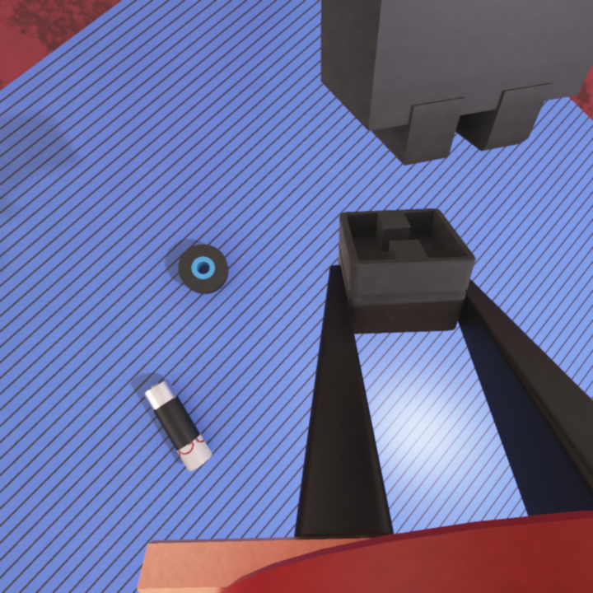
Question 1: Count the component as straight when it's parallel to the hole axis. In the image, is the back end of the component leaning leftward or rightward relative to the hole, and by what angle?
Rightward, 3°
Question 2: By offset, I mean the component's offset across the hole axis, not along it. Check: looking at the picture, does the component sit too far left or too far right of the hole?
Too far right
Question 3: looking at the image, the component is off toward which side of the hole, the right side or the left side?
the right side
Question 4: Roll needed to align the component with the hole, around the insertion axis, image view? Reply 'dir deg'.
cw 15
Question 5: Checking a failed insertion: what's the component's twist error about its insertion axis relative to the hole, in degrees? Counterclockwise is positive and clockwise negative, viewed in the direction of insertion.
15°
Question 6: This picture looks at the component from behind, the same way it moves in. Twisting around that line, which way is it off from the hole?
Counterclockwise.
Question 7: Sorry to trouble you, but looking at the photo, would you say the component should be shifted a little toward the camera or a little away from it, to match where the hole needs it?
away
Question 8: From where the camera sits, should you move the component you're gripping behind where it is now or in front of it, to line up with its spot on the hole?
Behind
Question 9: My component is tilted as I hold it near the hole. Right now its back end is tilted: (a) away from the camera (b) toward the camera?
b
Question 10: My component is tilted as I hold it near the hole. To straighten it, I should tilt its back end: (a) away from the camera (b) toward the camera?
a
